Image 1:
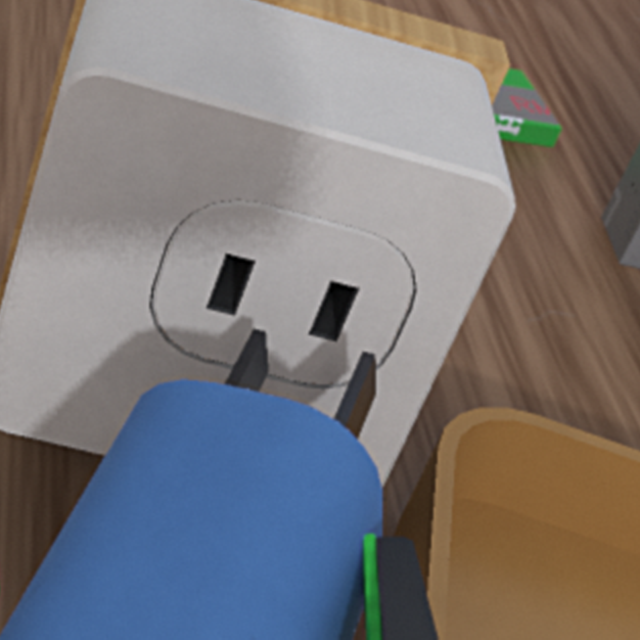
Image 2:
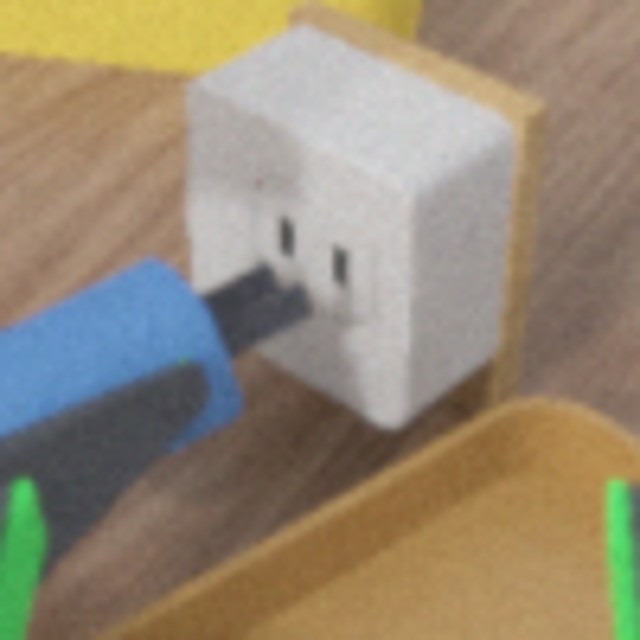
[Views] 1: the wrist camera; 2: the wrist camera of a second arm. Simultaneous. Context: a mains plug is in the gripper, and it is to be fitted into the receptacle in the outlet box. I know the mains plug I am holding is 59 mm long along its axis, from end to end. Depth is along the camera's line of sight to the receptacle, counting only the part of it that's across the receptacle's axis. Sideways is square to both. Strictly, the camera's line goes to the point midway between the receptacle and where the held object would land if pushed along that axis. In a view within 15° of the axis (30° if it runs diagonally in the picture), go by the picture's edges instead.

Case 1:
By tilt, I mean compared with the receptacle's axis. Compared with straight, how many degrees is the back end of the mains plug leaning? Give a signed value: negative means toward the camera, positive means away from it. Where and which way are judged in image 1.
+5.3°

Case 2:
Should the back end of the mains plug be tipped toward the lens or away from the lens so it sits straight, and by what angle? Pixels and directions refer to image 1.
Toward the lens, 5.3°

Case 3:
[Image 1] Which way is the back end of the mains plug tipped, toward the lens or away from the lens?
Away from the lens

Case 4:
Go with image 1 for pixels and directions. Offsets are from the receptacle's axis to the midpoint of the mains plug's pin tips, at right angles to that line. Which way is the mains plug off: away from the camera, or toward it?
away

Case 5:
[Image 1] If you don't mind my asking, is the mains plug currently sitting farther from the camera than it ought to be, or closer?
farther

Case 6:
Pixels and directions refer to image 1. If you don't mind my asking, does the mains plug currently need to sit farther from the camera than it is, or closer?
closer

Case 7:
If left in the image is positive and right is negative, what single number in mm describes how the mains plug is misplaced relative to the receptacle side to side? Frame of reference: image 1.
-3.8 mm

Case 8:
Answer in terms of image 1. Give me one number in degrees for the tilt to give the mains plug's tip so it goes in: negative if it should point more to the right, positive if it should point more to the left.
+19.1°

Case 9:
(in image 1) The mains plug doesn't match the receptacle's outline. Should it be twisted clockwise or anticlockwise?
clockwise

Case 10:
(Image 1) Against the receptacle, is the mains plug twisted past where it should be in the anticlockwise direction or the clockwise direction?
anticlockwise
